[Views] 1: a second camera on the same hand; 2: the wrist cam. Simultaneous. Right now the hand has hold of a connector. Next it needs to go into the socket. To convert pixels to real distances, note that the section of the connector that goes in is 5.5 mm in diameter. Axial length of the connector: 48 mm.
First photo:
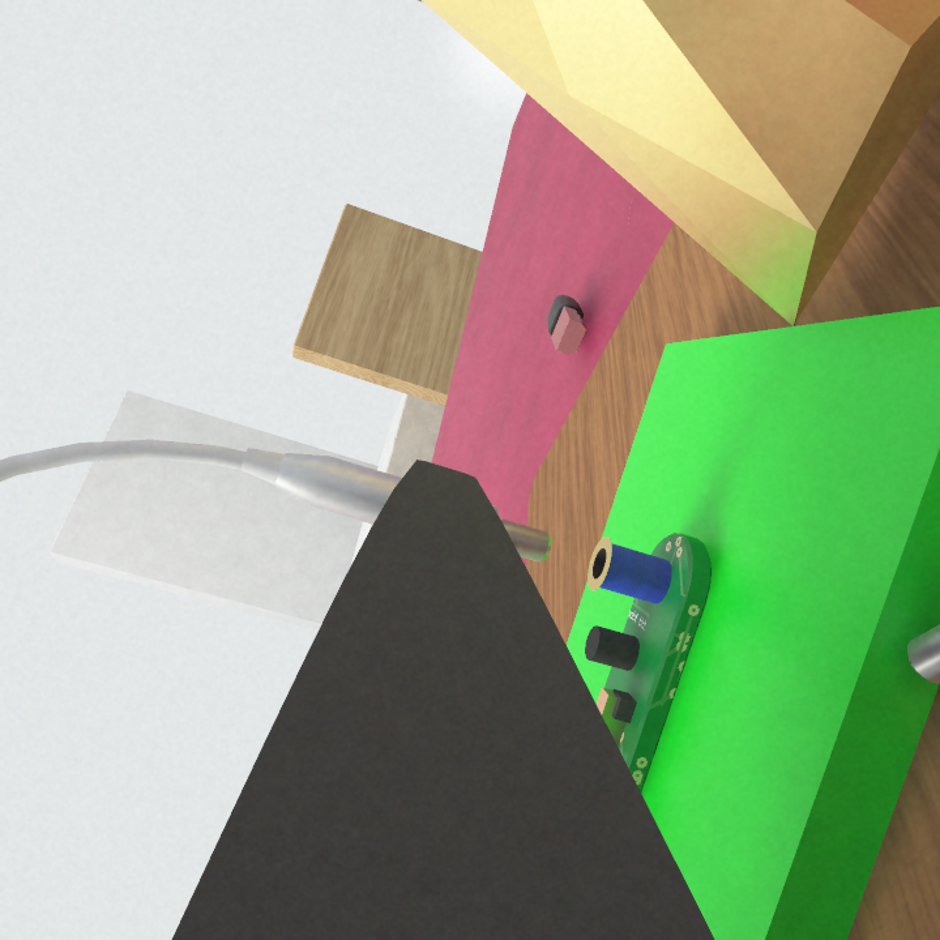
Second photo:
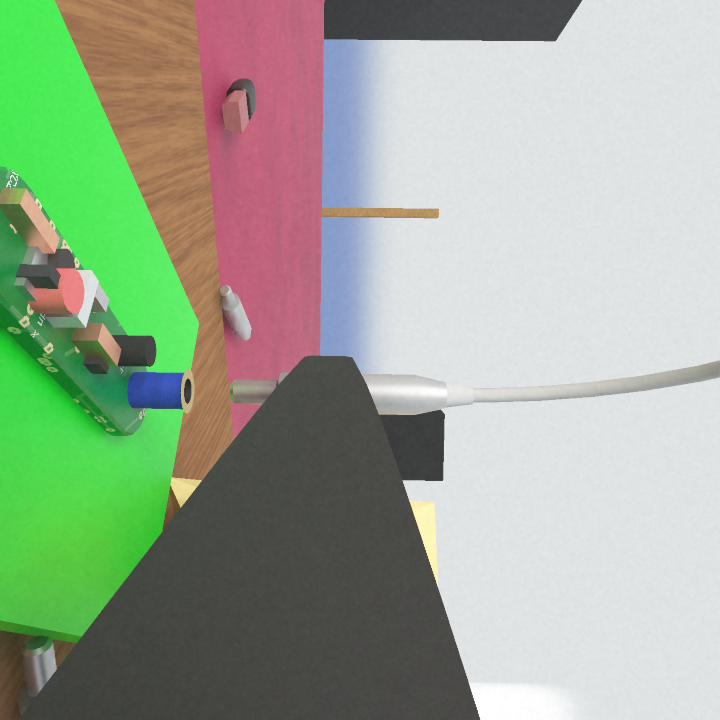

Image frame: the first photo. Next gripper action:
It's lined up and straight, so slide it straight in.
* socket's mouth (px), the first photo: (599, 563)
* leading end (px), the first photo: (547, 548)
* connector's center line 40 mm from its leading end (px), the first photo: (326, 482)
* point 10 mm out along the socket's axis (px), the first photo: (547, 548)
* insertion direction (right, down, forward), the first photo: [0.94, 0.29, 0.16]
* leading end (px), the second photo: (232, 391)
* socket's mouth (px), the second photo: (187, 391)
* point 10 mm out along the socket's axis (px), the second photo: (232, 391)
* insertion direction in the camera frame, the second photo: [-1.00, -0.02, 0.02]
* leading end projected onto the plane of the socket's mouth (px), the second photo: (187, 390)
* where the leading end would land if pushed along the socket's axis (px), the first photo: (599, 563)
